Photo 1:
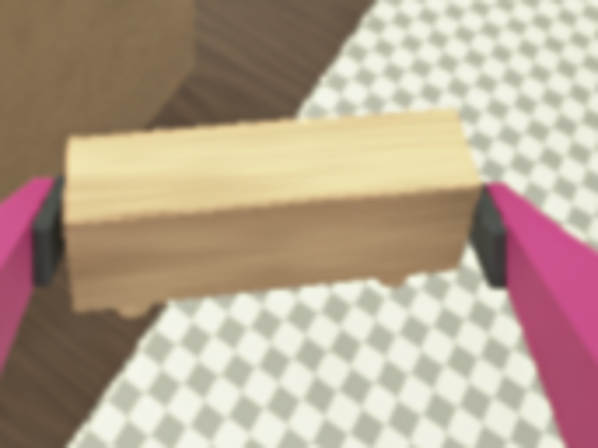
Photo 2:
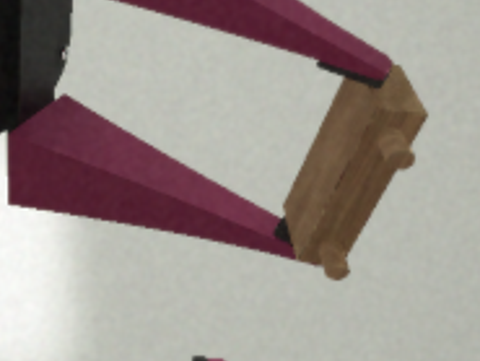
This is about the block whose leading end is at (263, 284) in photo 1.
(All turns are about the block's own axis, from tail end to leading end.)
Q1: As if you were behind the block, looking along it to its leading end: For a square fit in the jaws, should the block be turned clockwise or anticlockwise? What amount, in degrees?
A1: clockwise, 8°
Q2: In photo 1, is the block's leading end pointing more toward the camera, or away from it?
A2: away
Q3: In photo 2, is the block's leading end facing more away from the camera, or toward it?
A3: toward
